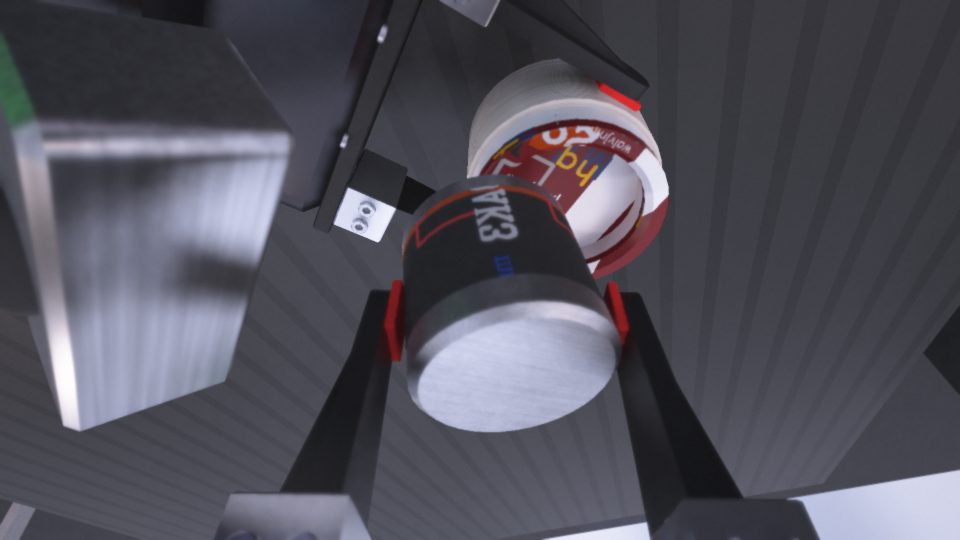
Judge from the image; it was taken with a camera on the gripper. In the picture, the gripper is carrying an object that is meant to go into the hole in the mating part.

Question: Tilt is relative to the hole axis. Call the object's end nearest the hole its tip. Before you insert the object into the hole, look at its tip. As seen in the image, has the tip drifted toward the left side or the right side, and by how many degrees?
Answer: The left side, 9 degrees
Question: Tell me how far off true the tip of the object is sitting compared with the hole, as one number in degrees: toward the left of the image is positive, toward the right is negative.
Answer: 9°
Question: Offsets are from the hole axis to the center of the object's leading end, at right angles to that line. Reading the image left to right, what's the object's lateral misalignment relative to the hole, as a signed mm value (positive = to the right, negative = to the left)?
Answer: -24 mm
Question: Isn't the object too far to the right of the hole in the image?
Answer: No
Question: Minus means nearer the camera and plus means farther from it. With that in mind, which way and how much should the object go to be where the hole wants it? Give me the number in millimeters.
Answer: +7 mm
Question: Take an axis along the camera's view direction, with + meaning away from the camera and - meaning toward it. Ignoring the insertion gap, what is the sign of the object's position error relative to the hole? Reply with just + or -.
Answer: -
